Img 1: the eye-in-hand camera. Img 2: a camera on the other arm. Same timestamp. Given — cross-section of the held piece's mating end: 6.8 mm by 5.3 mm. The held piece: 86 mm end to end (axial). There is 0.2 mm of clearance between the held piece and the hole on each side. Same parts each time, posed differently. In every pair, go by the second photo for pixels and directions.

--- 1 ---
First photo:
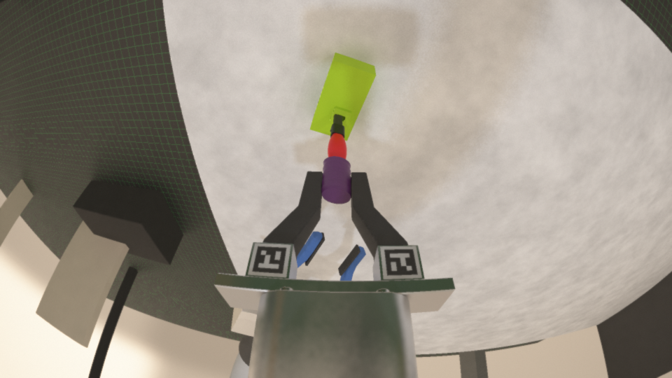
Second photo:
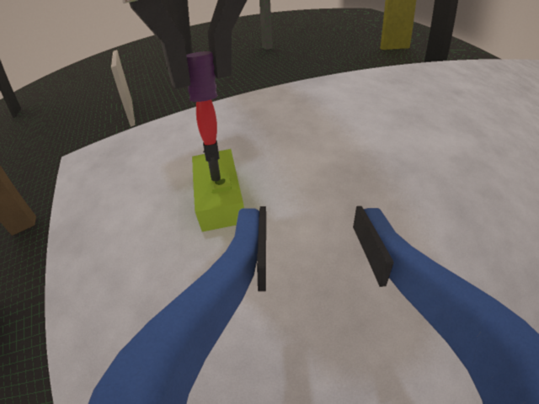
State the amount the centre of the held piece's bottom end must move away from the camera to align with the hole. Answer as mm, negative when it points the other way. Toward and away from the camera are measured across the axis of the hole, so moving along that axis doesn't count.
-1.4

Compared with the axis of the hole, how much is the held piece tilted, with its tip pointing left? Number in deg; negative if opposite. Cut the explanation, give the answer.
2.5

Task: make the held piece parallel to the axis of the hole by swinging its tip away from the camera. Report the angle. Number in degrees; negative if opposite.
2.8

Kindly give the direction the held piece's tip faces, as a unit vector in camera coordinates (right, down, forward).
[0.02, 0.73, 0.68]

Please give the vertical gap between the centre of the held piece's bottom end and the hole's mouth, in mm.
2.0 mm

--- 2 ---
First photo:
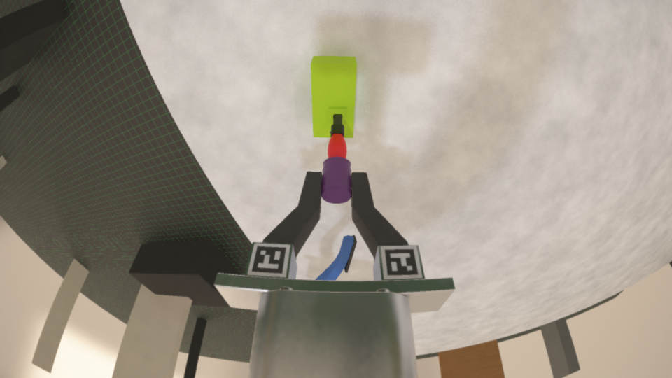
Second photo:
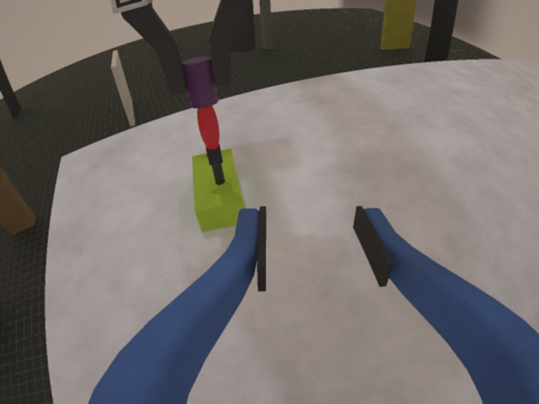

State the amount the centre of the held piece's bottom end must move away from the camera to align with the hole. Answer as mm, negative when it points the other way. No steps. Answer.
0.0

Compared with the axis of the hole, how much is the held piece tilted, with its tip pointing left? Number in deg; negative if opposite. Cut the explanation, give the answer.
0.0

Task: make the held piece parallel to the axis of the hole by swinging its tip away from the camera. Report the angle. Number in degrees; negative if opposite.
0.0

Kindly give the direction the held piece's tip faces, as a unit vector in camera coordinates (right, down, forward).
[0.05, 0.69, 0.72]

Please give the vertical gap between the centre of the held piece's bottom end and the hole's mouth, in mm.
0.1 mm

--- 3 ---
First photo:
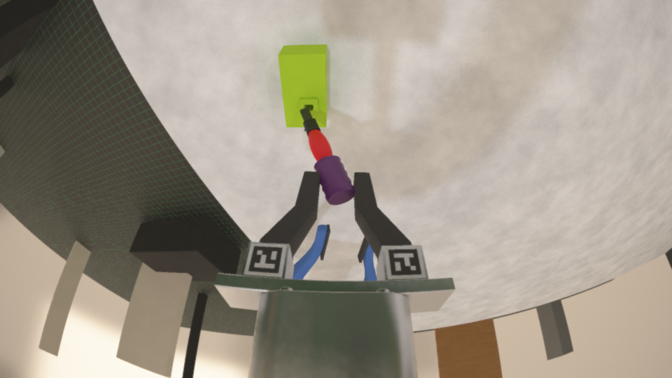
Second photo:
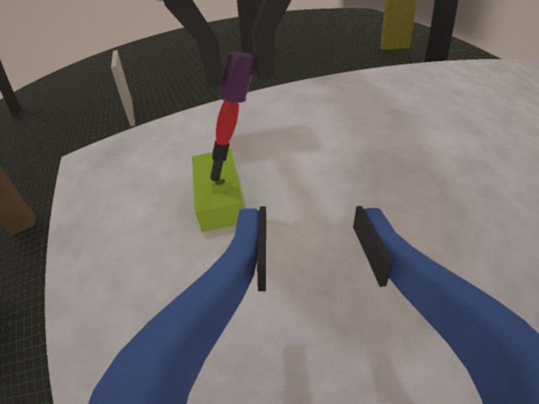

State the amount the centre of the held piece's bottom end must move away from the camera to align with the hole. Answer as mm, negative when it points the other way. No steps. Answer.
0.3

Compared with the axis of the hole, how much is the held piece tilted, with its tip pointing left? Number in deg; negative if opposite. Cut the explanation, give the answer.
18.6

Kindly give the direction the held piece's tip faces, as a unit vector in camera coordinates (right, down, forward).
[-0.27, 0.71, 0.65]

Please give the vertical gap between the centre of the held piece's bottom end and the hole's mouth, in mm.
3.7 mm

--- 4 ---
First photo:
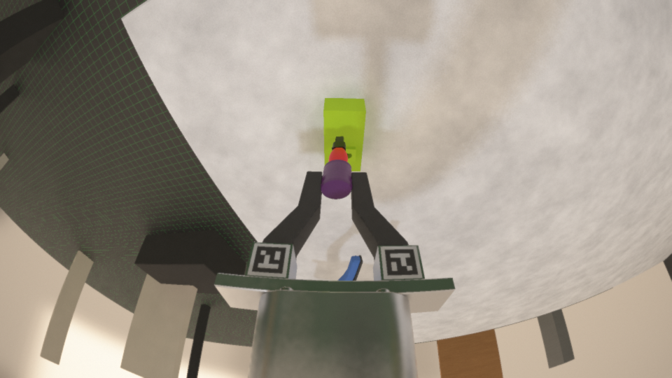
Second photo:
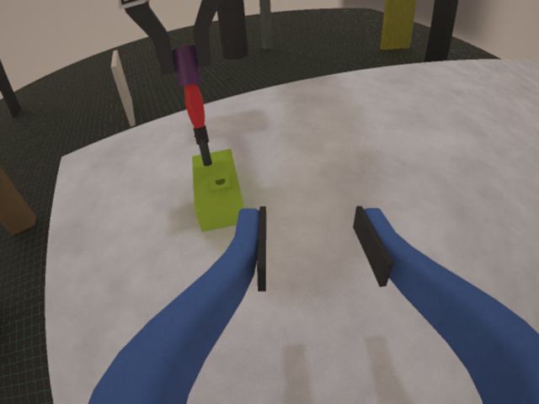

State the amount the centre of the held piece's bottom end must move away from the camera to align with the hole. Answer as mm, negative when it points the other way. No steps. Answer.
-19.2

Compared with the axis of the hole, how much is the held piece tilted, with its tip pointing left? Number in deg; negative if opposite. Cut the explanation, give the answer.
-0.3

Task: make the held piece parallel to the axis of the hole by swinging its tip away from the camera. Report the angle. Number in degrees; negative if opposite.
18.5

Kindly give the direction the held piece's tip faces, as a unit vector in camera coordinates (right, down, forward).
[0.14, 0.87, 0.48]

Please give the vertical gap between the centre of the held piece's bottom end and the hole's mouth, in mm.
1.9 mm

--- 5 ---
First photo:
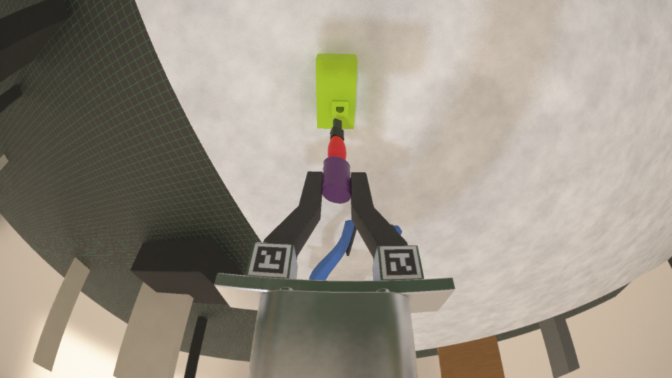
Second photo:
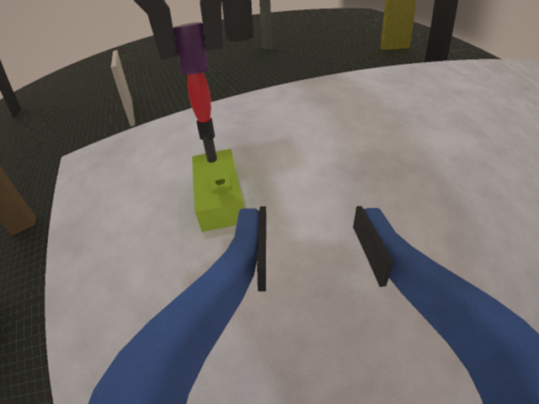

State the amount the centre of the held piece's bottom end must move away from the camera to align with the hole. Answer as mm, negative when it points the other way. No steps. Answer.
0.6

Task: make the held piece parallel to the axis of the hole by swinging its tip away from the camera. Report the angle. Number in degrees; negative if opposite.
3.0

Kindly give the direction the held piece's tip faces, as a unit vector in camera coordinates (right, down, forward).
[0.05, 0.73, 0.69]

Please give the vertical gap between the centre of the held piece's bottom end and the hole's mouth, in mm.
19.8 mm

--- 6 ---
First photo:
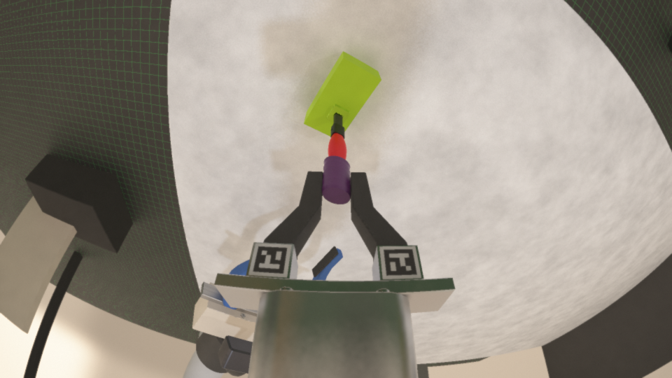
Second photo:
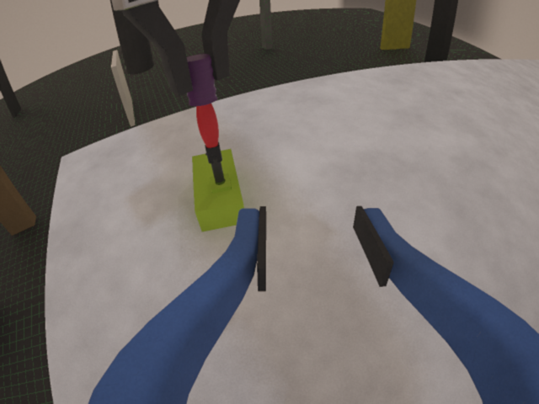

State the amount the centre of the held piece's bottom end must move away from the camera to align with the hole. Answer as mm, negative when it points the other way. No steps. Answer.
0.0

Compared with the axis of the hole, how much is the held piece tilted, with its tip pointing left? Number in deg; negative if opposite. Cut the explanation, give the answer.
-0.2

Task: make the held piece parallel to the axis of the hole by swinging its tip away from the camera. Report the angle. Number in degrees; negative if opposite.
0.2

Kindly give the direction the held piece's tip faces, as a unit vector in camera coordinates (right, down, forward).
[0.05, 0.69, 0.72]

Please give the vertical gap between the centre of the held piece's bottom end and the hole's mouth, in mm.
1.6 mm
